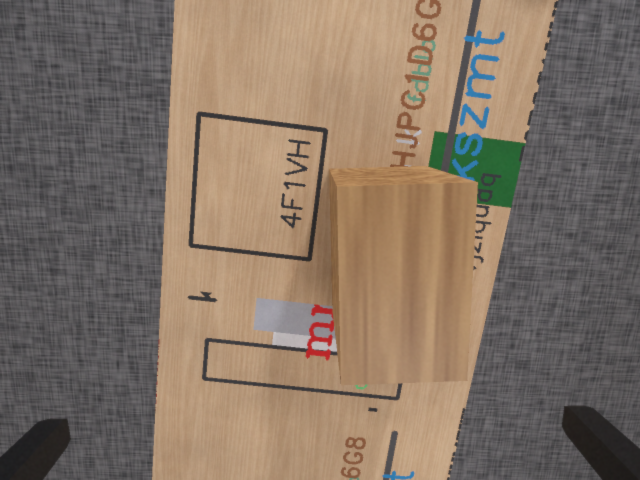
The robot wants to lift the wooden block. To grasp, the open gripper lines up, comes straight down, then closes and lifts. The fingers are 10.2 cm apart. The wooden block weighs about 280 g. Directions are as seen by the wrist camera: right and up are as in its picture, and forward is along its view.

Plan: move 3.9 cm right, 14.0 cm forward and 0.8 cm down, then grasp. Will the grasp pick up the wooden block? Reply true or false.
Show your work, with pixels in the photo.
Open fingertips: (295, 331) and (493, 326)
Their height above the table: 6.0 cm
Way in: clear.
The fingers overlap it by 2.9 cm from their tips.
Width at the pads: 5.7 cm
Once gripped, the pads press on it head-on.
Weight: about 280 g
Center of mass: (388, 260), 3.2 cm horizontally from the middle of where it's gripped
The pads can hold that.
Answer: true
